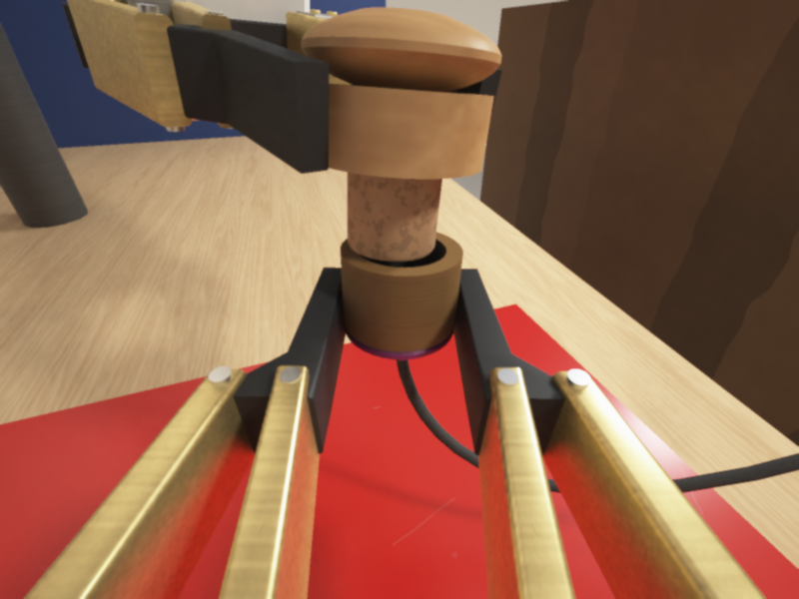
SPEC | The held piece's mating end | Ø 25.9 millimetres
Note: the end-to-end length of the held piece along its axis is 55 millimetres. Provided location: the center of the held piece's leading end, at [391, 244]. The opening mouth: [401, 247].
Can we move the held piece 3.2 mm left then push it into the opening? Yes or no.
No. That move goes the wrong way. Swing the held piece's tail end 2° left and 2° closer to the camera, pivoting on its tip. Shift the held piece 3.2 mm right. Then guide it straight in.
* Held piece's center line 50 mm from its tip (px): [402, 43]
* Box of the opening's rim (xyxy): [356, 231, 446, 267]
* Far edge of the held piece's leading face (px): [391, 231]
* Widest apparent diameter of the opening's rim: 90 px
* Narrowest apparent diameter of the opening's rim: 36 px
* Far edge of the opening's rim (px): [401, 231]
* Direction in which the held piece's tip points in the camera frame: [-0.07, 0.87, 0.49]
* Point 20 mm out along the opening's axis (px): [404, 179]

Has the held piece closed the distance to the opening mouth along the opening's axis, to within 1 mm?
Yes
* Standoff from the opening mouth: 0.8 mm
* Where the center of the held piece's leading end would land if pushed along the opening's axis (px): [390, 247]
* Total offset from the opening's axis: 3.2 mm
